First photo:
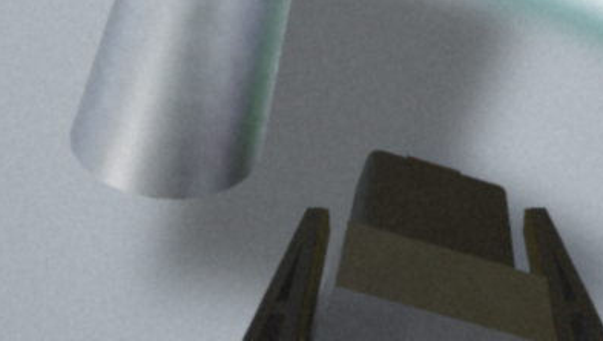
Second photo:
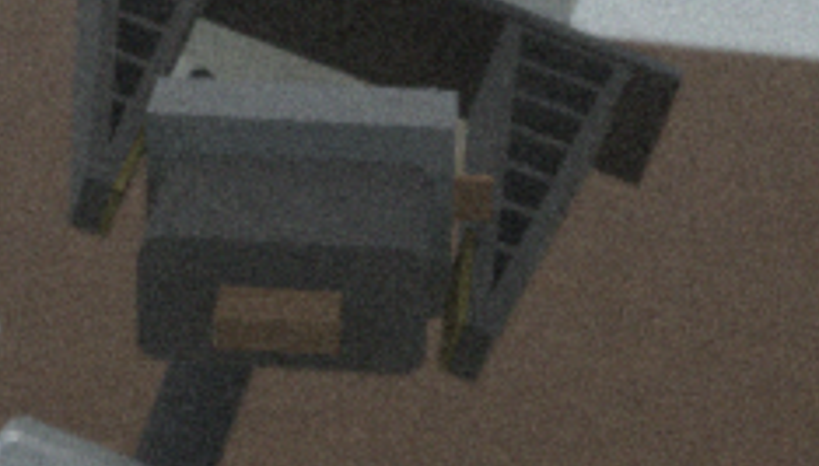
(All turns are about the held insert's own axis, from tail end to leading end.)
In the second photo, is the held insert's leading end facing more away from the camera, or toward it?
toward
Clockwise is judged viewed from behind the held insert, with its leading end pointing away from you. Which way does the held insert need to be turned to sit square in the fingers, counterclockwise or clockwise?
counterclockwise
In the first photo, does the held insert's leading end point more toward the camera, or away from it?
away
